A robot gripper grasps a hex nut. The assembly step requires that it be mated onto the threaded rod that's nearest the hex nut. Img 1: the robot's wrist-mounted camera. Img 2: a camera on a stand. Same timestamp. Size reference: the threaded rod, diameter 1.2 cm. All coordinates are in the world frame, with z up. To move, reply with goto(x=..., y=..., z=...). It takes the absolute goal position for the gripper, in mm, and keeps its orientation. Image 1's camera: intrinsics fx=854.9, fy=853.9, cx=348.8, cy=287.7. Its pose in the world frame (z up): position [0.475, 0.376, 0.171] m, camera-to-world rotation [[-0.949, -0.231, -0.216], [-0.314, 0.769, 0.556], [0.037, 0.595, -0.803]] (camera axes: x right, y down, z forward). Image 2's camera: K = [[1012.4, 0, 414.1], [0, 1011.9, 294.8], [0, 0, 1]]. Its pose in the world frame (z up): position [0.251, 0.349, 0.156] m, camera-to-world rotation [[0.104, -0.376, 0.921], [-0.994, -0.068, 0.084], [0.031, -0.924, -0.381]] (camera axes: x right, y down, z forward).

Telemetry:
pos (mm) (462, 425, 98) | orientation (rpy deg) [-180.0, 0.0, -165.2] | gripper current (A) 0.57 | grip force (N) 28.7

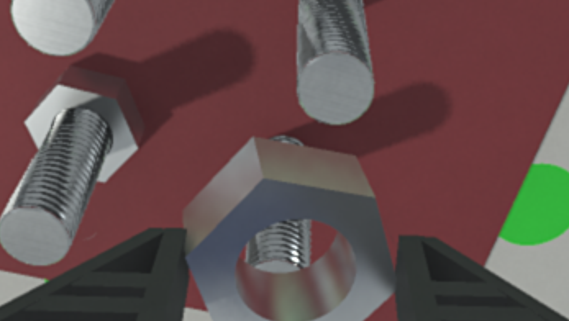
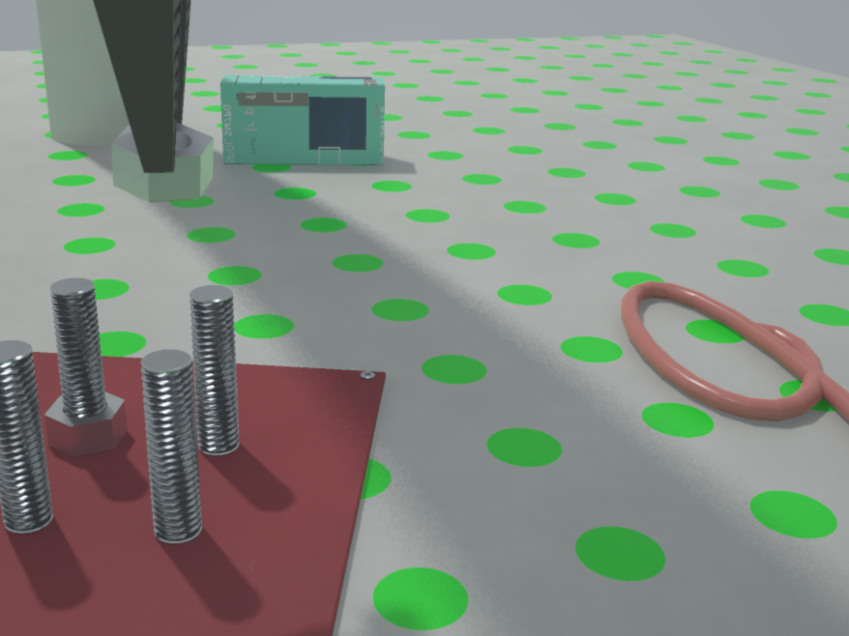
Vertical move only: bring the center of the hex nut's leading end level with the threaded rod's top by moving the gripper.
goto(x=462, y=425, z=58)
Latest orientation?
[-180.0, 0.0, -165.2]
